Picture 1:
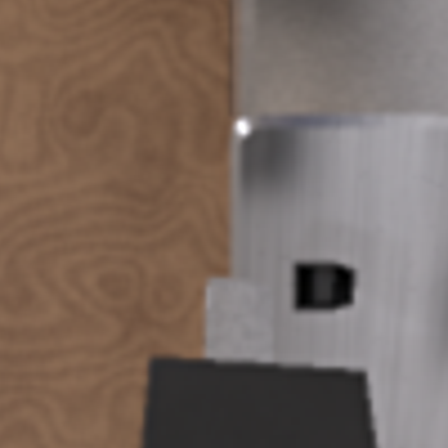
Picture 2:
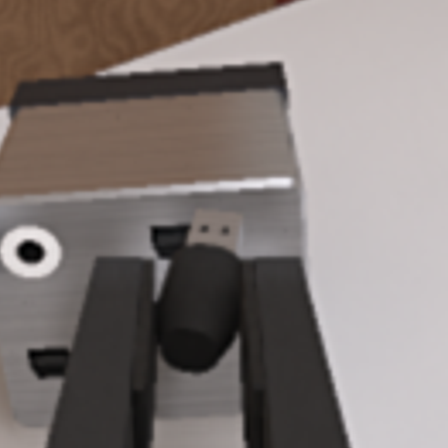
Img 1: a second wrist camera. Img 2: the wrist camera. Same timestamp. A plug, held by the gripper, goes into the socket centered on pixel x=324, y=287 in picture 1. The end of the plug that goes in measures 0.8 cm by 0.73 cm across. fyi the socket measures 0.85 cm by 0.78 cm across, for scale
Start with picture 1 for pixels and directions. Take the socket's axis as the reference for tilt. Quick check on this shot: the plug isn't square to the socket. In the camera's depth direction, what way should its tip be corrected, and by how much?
Away from the camera, 10°
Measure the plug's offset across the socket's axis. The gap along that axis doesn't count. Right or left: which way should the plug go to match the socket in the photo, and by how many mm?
Right, 10.5 mm
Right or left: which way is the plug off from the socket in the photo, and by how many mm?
Left, 10.5 mm
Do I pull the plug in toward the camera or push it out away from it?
Push it out away from the camera, 10.0 mm.
